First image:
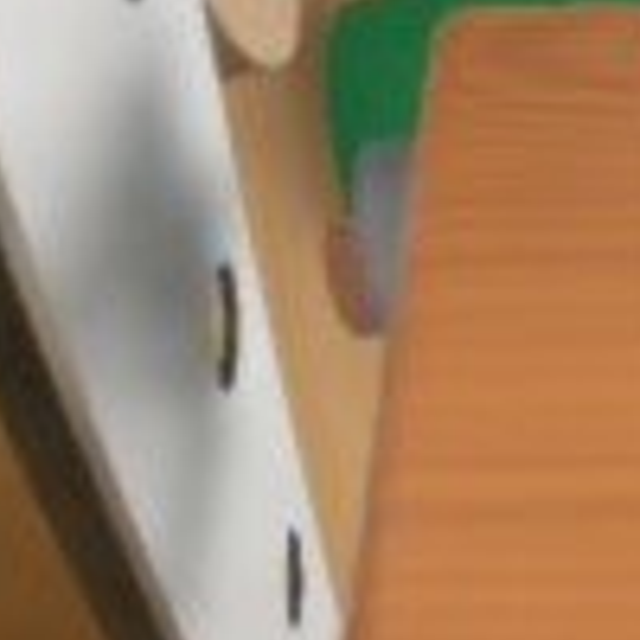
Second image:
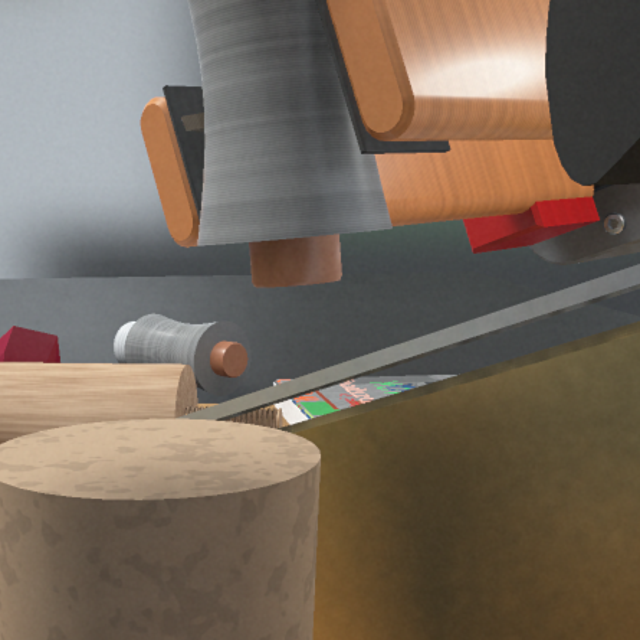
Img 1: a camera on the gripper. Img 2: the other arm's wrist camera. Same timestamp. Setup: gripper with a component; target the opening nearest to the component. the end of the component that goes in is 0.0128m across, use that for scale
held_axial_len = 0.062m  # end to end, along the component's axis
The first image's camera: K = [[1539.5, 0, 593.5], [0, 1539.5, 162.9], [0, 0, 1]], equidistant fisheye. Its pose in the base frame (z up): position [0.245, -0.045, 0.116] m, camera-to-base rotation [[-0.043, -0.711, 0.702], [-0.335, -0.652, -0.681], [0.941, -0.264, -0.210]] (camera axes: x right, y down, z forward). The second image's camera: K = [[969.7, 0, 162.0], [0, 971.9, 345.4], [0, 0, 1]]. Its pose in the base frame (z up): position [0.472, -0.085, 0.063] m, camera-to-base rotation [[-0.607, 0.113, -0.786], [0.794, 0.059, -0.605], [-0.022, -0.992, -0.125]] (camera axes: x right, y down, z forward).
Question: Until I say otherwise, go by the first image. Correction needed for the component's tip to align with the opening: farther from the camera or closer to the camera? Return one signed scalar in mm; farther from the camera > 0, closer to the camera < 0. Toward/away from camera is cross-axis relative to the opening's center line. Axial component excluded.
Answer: 1.5
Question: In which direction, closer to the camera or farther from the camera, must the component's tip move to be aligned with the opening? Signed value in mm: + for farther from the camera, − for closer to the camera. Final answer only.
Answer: 1.5
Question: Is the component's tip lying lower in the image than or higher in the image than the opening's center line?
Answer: higher
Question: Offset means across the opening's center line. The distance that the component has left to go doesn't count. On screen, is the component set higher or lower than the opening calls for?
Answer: higher
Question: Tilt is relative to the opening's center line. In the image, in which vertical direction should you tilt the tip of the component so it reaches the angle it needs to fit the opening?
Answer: Up
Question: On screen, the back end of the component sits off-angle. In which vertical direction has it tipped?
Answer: Up
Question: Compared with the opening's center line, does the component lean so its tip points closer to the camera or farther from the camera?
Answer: farther
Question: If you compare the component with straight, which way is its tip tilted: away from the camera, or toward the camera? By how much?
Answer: Away from the camera, 12 degrees
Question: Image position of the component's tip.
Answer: [345, 281]
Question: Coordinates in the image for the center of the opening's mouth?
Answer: [226, 326]
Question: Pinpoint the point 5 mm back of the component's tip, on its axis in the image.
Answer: [389, 270]
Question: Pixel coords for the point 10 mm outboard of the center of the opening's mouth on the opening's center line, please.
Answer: [318, 326]
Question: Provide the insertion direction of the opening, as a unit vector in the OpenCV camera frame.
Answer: [-1.00, 0.02, -0.04]
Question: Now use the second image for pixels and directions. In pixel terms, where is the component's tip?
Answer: [297, 283]
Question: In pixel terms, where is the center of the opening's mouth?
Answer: [310, 377]
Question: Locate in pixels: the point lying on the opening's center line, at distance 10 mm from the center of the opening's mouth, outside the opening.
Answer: [289, 312]
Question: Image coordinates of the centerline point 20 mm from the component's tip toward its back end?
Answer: [286, 141]
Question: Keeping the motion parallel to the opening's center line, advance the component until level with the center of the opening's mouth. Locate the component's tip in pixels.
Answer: [325, 371]
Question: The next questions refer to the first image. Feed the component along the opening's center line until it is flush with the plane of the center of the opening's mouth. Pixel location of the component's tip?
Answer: [223, 282]
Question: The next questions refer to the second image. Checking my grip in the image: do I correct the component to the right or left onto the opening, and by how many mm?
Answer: Left, 2.3 mm
